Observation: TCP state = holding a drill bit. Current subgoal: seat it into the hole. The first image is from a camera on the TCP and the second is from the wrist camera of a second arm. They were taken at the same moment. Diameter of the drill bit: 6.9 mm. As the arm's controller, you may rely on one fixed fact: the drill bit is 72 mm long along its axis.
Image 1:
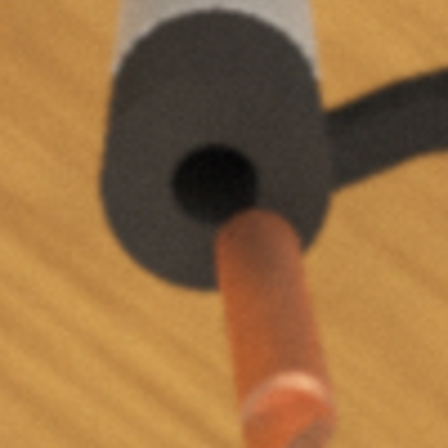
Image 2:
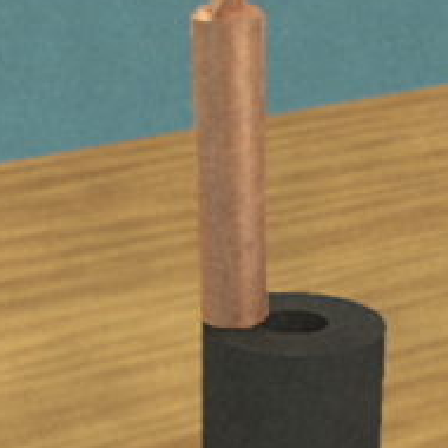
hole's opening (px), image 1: [215, 185]
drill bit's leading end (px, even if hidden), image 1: [256, 246]
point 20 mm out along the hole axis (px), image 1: [216, 280]
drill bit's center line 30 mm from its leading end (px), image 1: [287, 408]
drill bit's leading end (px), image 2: [234, 321]
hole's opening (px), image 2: [293, 321]
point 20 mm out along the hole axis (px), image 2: [297, 133]
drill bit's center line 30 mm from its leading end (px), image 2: [227, 31]
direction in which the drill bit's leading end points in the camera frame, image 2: [0.03, 0.92, 0.38]
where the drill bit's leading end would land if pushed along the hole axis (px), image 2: [234, 324]
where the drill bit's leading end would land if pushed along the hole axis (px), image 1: [256, 245]

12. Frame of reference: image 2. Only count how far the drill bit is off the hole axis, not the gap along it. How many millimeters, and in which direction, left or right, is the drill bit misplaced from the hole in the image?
6.2 mm, left

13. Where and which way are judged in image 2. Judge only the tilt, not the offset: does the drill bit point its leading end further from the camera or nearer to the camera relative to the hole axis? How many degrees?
further, 2.8°

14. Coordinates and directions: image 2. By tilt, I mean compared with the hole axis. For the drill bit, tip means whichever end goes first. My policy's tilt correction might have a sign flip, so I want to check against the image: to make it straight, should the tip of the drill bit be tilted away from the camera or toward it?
The tip should be tilted toward the camera.

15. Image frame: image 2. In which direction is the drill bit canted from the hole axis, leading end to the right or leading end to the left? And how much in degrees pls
right, 1.6°

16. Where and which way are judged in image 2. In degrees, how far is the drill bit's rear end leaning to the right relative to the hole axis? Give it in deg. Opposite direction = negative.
-1.6
